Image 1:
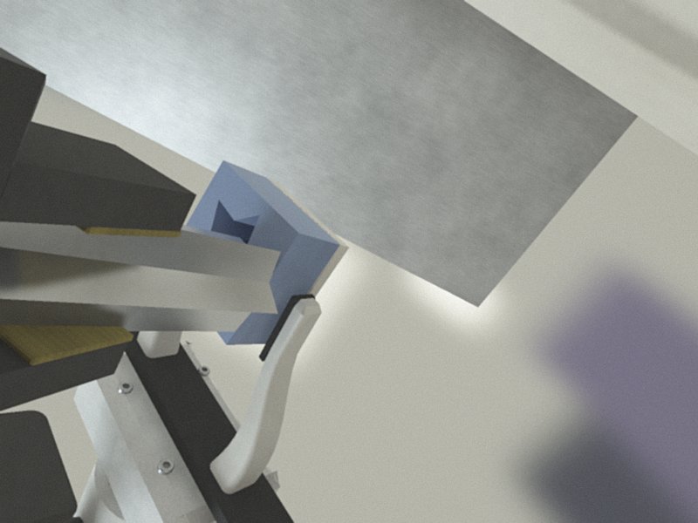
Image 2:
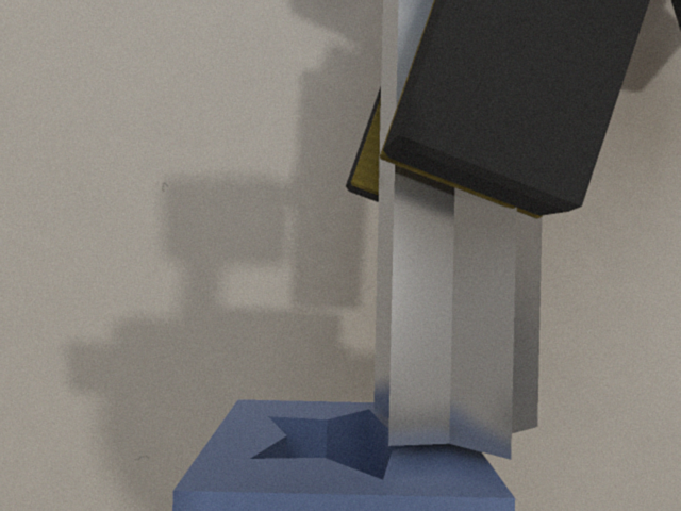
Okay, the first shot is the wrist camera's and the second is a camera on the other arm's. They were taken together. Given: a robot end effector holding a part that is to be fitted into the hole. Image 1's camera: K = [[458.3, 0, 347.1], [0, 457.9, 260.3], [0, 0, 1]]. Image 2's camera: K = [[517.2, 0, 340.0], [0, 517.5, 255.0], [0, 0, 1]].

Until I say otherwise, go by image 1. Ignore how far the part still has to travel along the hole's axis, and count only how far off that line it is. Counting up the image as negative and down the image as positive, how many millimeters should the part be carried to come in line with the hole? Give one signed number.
-8 mm

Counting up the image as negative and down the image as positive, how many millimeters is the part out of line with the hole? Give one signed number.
+8 mm

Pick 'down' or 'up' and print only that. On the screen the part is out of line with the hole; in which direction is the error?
down

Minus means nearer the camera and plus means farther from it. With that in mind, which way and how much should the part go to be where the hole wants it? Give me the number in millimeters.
+14 mm

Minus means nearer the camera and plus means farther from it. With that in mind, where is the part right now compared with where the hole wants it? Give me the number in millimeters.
-14 mm

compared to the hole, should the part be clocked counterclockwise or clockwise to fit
clockwise

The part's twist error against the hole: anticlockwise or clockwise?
The twist error is anticlockwise.

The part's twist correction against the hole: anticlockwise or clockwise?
The twist correction is clockwise.
